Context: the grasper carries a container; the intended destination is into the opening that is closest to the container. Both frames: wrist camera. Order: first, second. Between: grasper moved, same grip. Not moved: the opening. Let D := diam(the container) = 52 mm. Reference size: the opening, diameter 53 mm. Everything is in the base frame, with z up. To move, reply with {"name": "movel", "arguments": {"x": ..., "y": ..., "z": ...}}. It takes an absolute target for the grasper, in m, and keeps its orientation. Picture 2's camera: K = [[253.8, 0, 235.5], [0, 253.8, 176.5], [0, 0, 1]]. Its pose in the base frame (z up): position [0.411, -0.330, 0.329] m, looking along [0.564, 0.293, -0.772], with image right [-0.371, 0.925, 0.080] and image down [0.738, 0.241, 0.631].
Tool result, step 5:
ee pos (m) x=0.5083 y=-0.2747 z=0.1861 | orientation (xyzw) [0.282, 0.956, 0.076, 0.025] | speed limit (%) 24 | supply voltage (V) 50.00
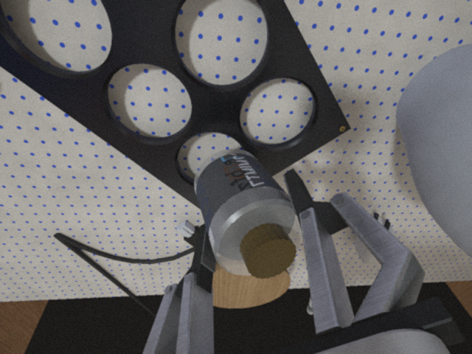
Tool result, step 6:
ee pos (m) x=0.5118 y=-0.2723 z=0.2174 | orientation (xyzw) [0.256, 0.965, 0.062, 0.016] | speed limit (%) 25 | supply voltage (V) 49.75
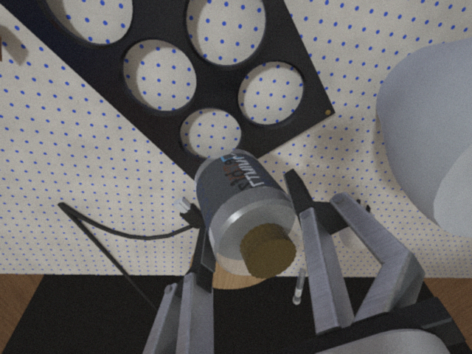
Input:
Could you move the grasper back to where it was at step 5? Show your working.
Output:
Now at x=0.5118 y=-0.2723 z=0.2174
Move by x=-0.0035 y=-0.0024 z=-0.0313
x: 0.5118 - 0.0035 = 0.5083
y: -0.2723 - 0.0024 = -0.2747
z: 0.2174 - 0.0313 = 0.1861
Final answer: {"name": "movel", "arguments": {"x": 0.5083, "y": -0.2747, "z": 0.1861}}

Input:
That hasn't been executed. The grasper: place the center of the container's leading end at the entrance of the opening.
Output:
{"name": "movel", "arguments": {"x": 0.5083, "y": -0.2870, "z": 0.1708}}

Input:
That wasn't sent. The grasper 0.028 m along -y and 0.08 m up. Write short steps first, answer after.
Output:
Now at x=0.5118 y=-0.2723 z=0.2174
Move by x=0.0000 y=-0.0280 z=0.0800
x: 0.5118 + 0.0000 = 0.5118
y: -0.2723 - 0.0280 = -0.3003
z: 0.2174 + 0.0800 = 0.2974
Final answer: {"name": "movel", "arguments": {"x": 0.5118, "y": -0.3003, "z": 0.2974}}
